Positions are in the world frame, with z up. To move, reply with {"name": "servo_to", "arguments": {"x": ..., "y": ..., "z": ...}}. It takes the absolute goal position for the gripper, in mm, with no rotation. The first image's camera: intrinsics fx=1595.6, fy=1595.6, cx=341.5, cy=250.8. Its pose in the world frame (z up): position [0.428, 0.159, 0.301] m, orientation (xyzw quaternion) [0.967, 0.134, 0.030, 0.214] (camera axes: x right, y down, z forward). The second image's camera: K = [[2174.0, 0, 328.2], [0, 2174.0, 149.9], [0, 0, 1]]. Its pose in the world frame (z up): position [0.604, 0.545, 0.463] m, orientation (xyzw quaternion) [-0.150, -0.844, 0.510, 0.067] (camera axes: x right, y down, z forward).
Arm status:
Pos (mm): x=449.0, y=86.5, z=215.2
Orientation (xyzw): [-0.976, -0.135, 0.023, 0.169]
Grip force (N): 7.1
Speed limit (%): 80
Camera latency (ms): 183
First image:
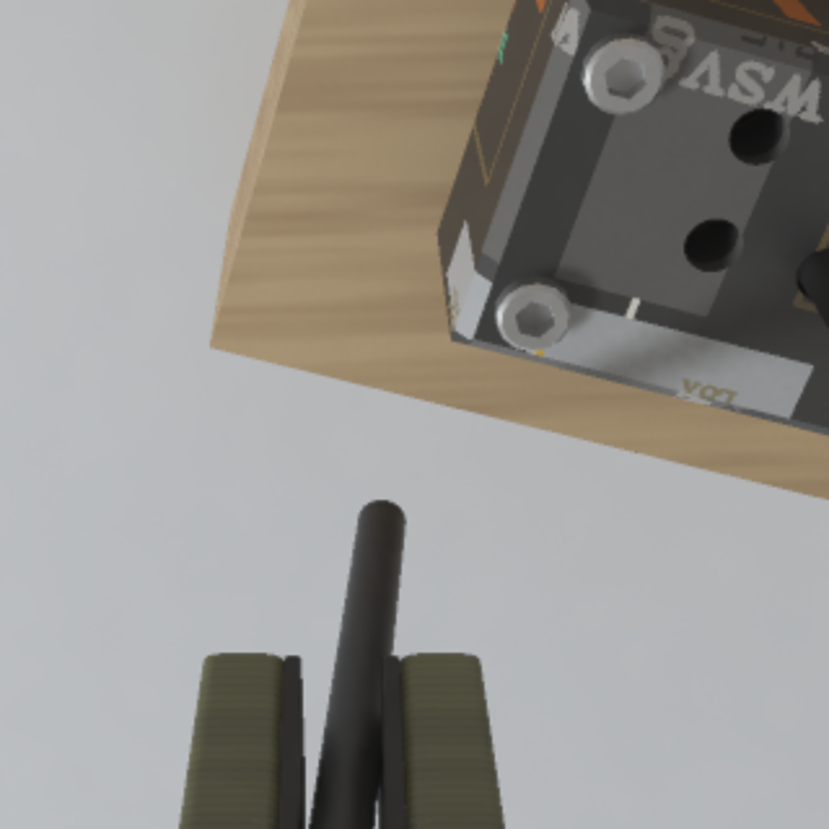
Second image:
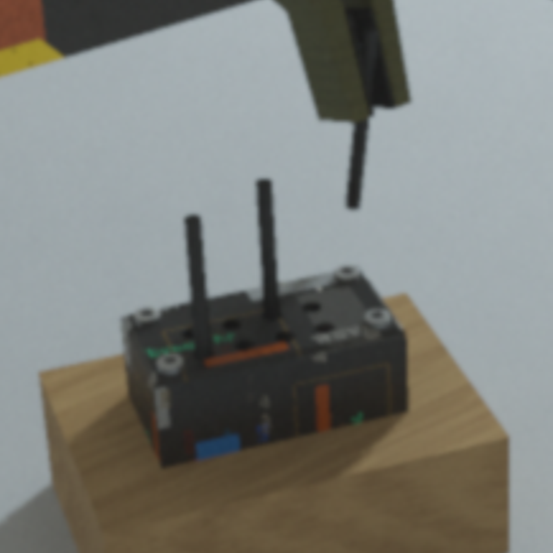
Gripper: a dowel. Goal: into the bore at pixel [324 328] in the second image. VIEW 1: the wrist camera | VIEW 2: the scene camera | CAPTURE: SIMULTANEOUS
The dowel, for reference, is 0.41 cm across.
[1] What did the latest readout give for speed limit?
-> 80%

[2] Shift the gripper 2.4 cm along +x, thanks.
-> {"name": "servo_to", "arguments": {"x": 473.0, "y": 86.5, "z": 215.2}}

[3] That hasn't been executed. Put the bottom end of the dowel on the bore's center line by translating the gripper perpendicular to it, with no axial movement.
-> {"name": "servo_to", "arguments": {"x": 469.9, "y": 124.8, "z": 215.2}}
